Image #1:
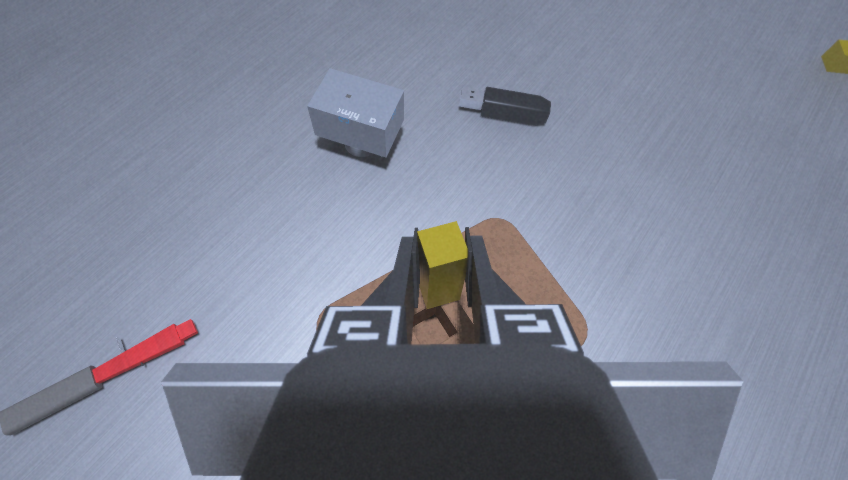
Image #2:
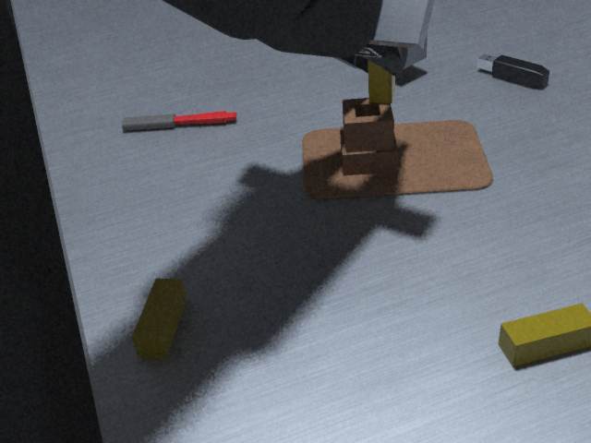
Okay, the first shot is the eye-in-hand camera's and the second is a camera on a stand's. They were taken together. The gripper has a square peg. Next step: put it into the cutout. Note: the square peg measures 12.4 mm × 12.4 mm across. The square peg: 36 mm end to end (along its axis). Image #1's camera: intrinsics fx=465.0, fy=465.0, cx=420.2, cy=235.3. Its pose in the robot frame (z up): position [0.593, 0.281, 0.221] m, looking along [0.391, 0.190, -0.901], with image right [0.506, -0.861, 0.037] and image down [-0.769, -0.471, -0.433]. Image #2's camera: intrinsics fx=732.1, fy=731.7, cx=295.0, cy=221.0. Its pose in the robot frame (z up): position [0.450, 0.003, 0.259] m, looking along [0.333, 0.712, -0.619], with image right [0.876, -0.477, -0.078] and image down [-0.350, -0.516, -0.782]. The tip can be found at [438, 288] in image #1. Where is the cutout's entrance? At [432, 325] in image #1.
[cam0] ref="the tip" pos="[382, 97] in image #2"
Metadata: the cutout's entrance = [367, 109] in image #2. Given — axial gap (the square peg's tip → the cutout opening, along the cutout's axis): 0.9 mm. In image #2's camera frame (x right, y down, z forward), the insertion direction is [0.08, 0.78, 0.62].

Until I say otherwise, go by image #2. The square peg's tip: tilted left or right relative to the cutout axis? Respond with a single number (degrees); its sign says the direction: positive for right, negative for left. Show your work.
Tip at [382, 97]
10 mm back along its center line: [381, 80]
If it were straight, that would be at [382, 81]
The difference has a component of 0.1 px left
At about 1.89 px/mm, that's 0.1 / 1.89 = 0.1 mm
Its top leans asin(0.1 / 10) = 1° that way, so its tip points right
Final answer: 1
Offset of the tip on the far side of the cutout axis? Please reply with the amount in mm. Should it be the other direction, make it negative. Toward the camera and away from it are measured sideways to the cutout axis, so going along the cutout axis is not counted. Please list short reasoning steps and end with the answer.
Image #2: tip at [382, 97], cutout at [367, 109]
Image #1: tip at [438, 288], cutout at [432, 325]
Let g be the gap along the axis, d the offset away from image #2's camera, and s the offset to the right in image #2
s ≈ 7.9 mm
In image #2 it looks 6.1 mm out along the axis: 0.87 g + 0.5 d - 0.01 s = 6.1
In image #1 it looks -0.8 mm across the axis (right is positive): -0.64 d + 0.77 s = -0.8
Solving: g = 0.9 mm, d = 10.8 mm
Final answer: 10.8
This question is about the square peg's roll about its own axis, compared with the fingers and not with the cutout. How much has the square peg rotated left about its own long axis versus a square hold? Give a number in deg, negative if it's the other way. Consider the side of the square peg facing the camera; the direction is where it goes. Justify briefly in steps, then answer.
Across its tip, its midline runs from [370, 97] to [393, 98]
Square in the fingers, that would run from [371, 95] to [392, 99]
So it's rolled about 17° right
Final answer: -17
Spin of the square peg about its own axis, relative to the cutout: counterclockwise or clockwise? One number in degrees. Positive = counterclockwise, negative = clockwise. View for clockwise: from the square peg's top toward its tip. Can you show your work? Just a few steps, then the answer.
Across its tip, its midline runs from [370, 97] to [393, 98]
Matched to the cutout, that would run from [370, 98] to [393, 96]
So it's rolled about 14° clockwise
Final answer: -14
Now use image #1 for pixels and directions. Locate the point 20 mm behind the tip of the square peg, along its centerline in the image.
[440, 265]
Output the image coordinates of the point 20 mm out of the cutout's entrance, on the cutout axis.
[435, 308]
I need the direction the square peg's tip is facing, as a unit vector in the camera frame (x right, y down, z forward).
[-0.01, 0.47, 0.88]
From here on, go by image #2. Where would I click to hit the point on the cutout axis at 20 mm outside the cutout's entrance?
[366, 75]
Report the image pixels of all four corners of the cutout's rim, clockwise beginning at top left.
[354, 104], [378, 102], [380, 114], [356, 116]
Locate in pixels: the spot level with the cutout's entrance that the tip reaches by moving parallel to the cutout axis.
[382, 99]
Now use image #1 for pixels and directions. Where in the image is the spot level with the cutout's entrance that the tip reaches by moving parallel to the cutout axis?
[437, 289]
